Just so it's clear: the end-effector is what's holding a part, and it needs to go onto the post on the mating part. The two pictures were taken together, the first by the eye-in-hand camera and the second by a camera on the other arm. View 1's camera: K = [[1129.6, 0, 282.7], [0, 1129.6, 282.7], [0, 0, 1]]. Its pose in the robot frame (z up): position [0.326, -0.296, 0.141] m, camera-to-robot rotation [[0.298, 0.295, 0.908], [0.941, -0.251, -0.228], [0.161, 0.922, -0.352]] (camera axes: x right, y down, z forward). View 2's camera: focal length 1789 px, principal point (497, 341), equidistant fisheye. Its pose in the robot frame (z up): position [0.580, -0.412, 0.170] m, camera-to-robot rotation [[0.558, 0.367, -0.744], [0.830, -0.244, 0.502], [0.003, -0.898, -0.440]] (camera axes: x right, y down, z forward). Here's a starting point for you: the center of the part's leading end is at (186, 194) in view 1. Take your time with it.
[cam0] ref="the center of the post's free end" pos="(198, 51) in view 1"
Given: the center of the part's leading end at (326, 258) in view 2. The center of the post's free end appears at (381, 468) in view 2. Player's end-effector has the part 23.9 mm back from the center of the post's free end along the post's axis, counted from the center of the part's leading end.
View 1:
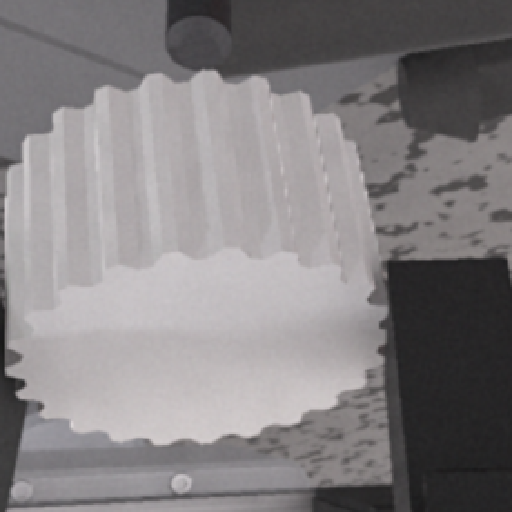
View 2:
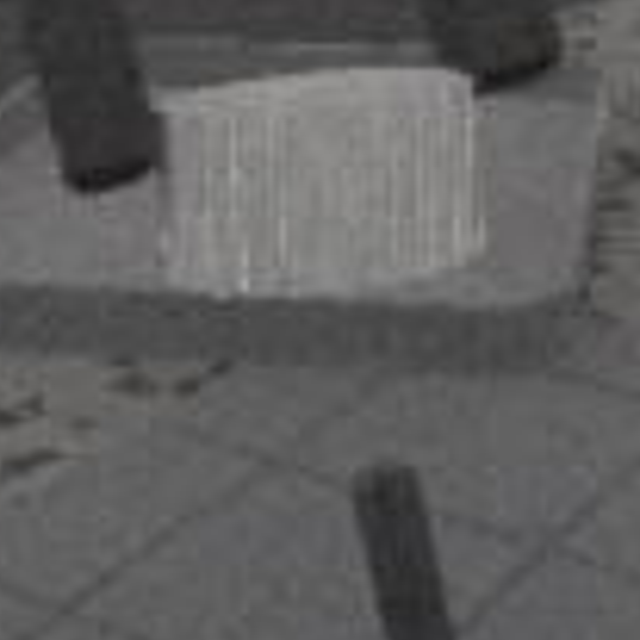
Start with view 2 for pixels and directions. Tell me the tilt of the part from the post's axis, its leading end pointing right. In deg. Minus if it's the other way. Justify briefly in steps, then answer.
Leading end at (326, 258)
10 mm back along its center line: (317, 169)
If it were straight, that would be at (307, 169)
The difference has a component of 9.8 px right
At about 9.21 px/mm, that's 9.8 / 9.21 = 1.1 mm
Its rear end leans asin(1.1 / 10) = 6° that way, so its leading end points left
=> -6
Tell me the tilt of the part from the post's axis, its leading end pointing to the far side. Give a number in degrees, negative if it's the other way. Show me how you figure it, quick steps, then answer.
If it were straight, the part would be seen about 86° from end-on
It's seen about 78° from end-on
Its rear end leans 86 - 78 = 8° to the near side, so its leading end points to the far side
=> 8
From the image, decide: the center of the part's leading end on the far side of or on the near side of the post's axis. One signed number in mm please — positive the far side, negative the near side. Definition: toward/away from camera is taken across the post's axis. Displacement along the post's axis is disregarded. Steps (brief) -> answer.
View 2: leading end at (326, 258), post at (381, 468)
View 1: leading end at (186, 194), post at (198, 51)
Let g be the gap along the axis, d the offset away from view 2's camera, and s the offset to the right in view 2
s ≈ -1.0 mm
In view 2 it looks 23.6 mm out along the axis: 0.98 g + 0.19 d = 23.6
In view 1 it looks 13.9 mm out along the axis: 0.6 g - 0.8 d + 0.03 s = 13.9
Solving: g = 24.0 mm, d = 0.6 mm
=> 0.6
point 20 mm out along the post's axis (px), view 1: (196, 172)
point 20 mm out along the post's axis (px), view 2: (343, 292)
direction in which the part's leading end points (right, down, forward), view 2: [0.08, 0.96, 0.26]
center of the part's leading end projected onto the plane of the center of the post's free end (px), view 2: (373, 468)
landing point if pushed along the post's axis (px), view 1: (190, 46)
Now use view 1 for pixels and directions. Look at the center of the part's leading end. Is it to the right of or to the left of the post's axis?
left
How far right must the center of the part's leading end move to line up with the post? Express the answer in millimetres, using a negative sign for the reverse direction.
0.9
